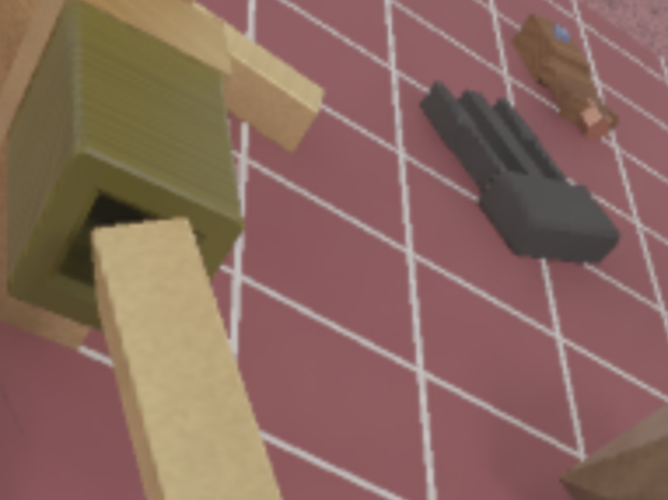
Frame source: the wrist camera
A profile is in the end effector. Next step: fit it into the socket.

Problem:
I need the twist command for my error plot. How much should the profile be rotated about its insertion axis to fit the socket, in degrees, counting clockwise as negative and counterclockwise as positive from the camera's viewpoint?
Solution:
-29°
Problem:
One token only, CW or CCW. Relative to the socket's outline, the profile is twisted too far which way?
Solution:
CCW
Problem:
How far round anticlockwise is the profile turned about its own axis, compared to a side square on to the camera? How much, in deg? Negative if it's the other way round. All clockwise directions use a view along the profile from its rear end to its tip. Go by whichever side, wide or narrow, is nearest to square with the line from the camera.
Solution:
-11
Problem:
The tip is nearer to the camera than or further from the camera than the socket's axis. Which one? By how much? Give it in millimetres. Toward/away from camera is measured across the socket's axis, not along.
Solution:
nearer, 4.1 mm
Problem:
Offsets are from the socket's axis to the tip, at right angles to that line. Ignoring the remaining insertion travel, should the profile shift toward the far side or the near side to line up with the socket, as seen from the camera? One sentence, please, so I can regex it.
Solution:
It should shift toward the far side.
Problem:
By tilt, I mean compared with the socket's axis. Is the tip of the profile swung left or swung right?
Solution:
It's swung left.
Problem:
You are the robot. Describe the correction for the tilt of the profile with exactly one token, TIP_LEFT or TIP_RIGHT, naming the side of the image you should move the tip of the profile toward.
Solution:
TIP_RIGHT
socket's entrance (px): [124, 260]
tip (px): [142, 266]
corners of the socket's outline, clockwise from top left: [99, 199], [191, 240], [146, 315], [57, 279]
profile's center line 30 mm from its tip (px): [201, 467]
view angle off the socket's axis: 36 degrees
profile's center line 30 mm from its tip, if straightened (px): [159, 475]
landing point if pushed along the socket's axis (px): [139, 226]
